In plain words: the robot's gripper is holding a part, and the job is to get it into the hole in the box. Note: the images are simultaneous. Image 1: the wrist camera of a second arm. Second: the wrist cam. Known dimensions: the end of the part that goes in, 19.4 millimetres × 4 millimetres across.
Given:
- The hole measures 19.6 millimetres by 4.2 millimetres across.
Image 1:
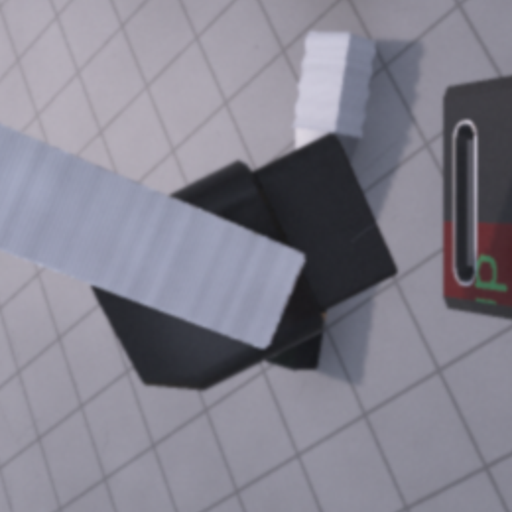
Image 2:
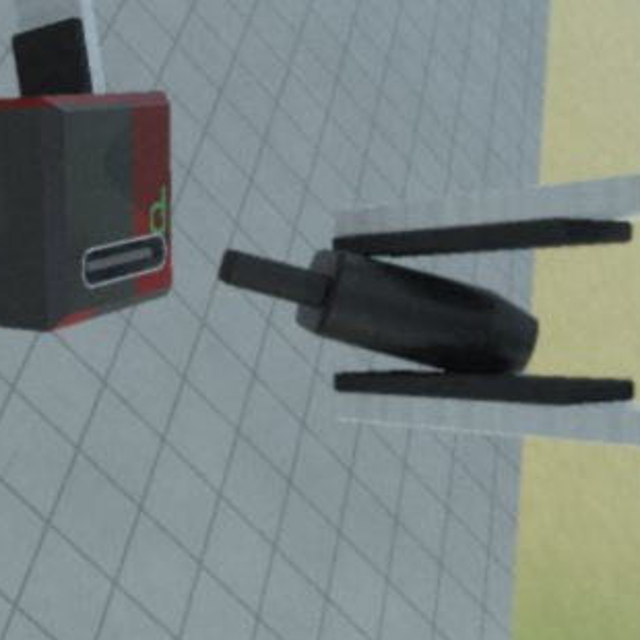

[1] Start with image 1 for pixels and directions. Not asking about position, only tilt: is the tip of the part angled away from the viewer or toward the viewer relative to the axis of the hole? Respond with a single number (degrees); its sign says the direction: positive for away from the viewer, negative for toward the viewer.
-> -19
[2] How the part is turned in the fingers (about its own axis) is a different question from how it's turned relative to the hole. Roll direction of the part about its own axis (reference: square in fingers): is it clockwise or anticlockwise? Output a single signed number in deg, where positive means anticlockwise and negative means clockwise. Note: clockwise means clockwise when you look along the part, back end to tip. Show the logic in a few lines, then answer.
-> Across its tip, its midline runs from (333, 132) to (396, 272)
Square in the fingers, that would run from (335, 133) to (394, 270)
So it's rolled about 4° anticlockwise
So: 4
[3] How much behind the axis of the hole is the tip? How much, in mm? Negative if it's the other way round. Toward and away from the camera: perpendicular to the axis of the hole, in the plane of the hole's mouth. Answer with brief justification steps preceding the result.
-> Image 1: tip at (365, 203), hole at (465, 203)
Image 2: tip at (225, 265), hole at (125, 259)
Let g be the gap along the axis, d the offset away from image 1's camera, and s the offset downward in image 1
s ≈ 0.0 mm
In image 1 it looks 11.5 mm out along the axis: 0.84 g + 0.55 d = 11.5
In image 2 it looks 0.0 mm across the axis (down is positive): 0.99 d - 0.16 s = 0.0
Solving: g = 13.7 mm, d = 0.0 mm
So: 0.0
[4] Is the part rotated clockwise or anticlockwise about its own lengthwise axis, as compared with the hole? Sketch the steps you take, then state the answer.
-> Across its tip, its midline runs from (333, 132) to (396, 272)
Matched to the hole, that would run from (330, 130) to (400, 275)
So it's rolled about 11° clockwise
So: Clockwise
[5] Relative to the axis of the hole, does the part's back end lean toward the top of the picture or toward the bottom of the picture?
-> Down
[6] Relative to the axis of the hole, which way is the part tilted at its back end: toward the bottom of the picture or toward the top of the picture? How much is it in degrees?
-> Down, 27°
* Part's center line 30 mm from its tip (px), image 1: (140, 317)
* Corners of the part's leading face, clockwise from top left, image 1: (329, 129), (337, 135), (401, 277), (391, 267)
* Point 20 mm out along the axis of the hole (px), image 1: (317, 203)
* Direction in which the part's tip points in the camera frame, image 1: [0.89, -0.45, 0.00]
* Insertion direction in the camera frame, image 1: [0.95, 0.00, 0.32]
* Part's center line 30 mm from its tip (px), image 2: (484, 334)
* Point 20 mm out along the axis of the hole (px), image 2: (276, 267)
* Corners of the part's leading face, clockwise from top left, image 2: (225, 248), (236, 249), (225, 284), (216, 278)
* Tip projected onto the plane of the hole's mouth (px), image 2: (126, 259)
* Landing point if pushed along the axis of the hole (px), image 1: (464, 203)
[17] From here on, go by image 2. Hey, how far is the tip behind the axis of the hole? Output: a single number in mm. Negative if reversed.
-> 0.0
